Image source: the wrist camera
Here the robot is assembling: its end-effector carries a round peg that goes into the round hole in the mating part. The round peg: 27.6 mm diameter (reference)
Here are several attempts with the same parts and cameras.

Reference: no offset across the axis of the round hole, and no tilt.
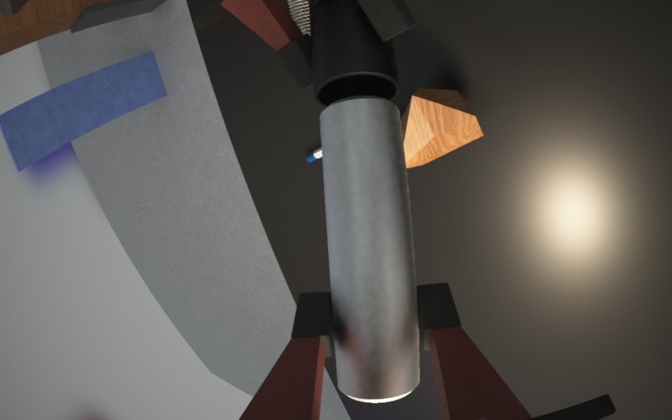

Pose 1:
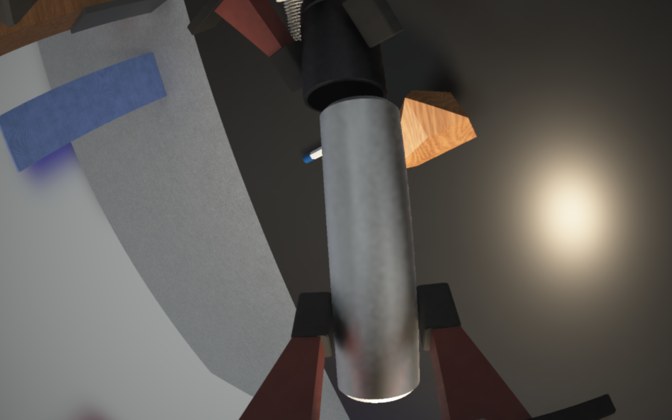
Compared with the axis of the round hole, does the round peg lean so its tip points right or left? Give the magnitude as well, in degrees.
0.0°
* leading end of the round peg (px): (359, 110)
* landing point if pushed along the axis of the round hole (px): (357, 93)
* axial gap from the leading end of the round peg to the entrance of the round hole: 6.7 mm

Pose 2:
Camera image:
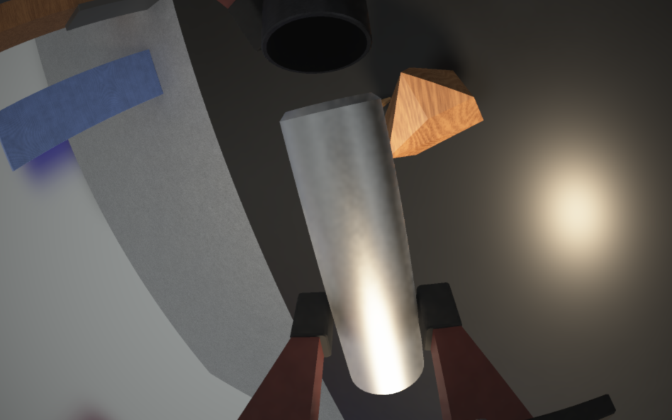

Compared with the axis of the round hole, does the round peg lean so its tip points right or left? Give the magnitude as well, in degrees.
left, 9.5°
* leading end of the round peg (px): (328, 101)
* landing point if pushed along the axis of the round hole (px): (324, 52)
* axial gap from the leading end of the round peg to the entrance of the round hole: 16.0 mm

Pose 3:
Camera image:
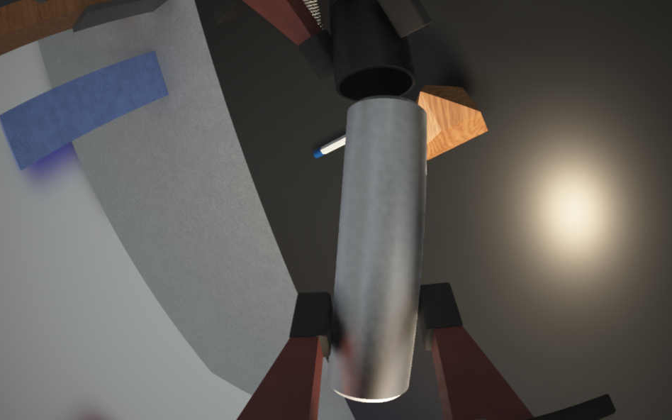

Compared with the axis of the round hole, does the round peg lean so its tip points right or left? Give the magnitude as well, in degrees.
right, 8.3°
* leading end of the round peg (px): (387, 109)
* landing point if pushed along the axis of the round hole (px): (383, 77)
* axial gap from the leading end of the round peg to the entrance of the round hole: 12.9 mm
